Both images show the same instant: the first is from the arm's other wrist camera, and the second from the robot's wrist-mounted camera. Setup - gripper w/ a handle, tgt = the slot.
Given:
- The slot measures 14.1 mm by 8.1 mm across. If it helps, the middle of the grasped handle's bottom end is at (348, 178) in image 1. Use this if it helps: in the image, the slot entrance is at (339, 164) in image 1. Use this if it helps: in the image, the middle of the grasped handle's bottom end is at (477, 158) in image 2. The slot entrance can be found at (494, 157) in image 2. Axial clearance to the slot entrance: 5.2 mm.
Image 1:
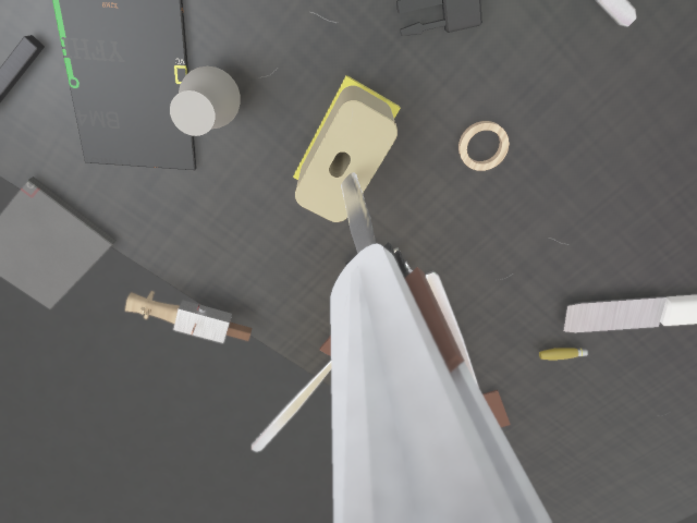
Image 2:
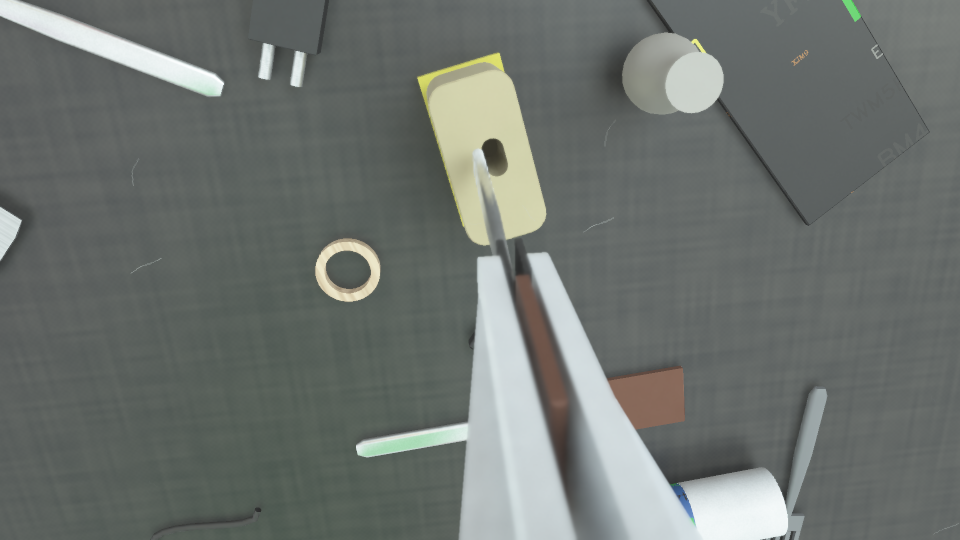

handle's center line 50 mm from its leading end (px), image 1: (357, 214)
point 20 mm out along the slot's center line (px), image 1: (339, 179)
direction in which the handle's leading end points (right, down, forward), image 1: [-0.08, -0.44, 0.89]
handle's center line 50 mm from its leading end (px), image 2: (490, 211)
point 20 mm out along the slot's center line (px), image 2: (501, 169)
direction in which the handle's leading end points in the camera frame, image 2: [-0.08, -0.44, 0.89]
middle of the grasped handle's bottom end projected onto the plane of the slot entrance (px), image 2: (476, 155)
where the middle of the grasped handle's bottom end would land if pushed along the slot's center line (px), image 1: (348, 174)

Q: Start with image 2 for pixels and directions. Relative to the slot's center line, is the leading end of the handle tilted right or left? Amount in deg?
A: 0 degrees

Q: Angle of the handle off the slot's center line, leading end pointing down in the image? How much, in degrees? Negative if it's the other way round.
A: -6

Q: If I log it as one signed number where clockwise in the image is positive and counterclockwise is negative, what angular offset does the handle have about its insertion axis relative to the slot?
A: 13°

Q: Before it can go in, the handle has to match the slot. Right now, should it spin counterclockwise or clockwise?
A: counterclockwise

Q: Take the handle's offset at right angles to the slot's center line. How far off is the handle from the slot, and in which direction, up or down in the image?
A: 0.7 mm up

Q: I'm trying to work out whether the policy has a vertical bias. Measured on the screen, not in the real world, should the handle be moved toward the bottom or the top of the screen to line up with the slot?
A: Bottom

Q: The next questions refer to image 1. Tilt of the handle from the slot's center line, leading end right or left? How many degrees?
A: left, 4 degrees

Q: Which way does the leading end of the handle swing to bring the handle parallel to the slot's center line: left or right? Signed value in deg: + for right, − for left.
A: +4

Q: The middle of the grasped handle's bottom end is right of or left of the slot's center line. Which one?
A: right

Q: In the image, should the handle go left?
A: Yes
